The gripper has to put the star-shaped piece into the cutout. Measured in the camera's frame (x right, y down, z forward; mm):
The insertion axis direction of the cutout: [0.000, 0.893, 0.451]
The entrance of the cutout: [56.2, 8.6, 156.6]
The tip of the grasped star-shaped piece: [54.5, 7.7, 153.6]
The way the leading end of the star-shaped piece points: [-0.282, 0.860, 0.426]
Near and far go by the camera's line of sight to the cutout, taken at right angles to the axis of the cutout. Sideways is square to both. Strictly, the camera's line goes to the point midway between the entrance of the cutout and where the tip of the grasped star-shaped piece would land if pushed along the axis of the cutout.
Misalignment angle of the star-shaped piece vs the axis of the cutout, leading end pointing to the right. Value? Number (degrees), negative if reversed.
-15
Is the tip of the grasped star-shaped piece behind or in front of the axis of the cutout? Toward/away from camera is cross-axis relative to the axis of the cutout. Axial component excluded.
In front
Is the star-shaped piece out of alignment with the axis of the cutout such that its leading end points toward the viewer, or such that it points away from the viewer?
Toward
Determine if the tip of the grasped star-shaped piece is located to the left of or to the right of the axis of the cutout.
Left
